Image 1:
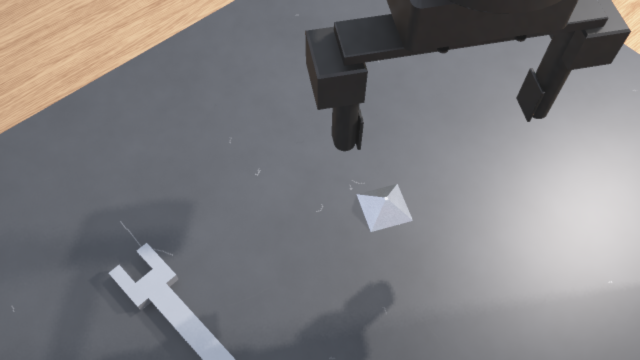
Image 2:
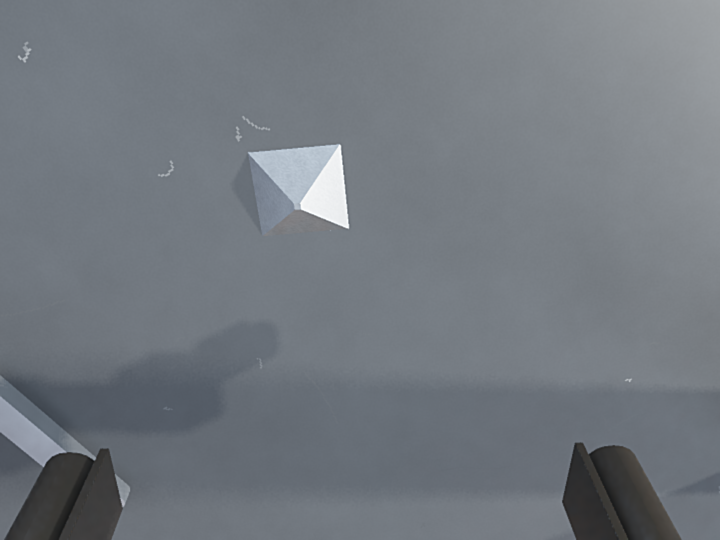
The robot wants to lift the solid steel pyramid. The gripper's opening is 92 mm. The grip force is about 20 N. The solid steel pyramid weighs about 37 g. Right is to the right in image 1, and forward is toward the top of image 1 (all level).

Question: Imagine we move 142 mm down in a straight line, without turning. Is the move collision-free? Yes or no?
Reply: No
